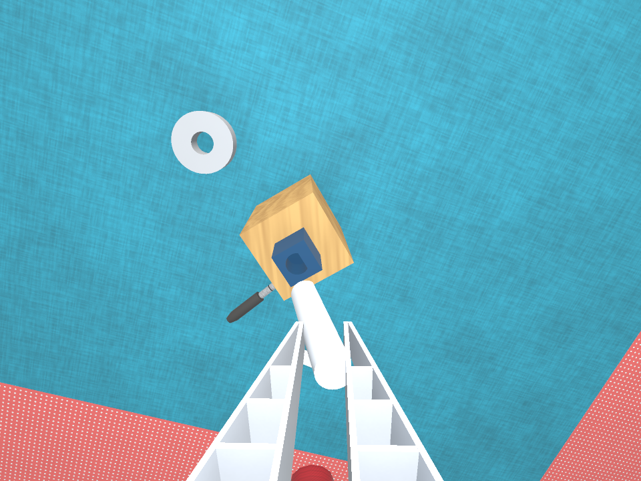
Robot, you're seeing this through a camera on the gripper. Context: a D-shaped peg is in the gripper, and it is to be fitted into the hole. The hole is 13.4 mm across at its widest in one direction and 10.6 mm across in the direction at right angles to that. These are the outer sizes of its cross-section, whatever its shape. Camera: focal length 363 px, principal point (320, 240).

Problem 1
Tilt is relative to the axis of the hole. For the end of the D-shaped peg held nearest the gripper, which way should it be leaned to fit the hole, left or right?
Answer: left

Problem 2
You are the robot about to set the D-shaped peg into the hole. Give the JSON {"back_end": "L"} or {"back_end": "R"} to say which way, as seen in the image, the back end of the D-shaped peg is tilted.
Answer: {"back_end": "R"}

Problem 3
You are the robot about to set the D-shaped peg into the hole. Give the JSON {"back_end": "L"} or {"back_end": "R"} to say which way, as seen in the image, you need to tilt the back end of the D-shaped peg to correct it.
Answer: {"back_end": "L"}

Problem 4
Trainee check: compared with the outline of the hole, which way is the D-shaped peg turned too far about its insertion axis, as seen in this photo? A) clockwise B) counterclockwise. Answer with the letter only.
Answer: A

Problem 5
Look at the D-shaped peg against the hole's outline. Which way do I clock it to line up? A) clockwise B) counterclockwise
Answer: B

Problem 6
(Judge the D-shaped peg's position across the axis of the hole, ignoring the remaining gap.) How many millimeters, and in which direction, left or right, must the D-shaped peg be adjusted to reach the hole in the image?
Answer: 4.4 mm, left

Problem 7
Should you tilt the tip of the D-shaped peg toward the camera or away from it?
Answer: toward

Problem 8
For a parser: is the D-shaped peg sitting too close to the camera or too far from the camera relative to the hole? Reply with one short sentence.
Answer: It is too close to the camera.
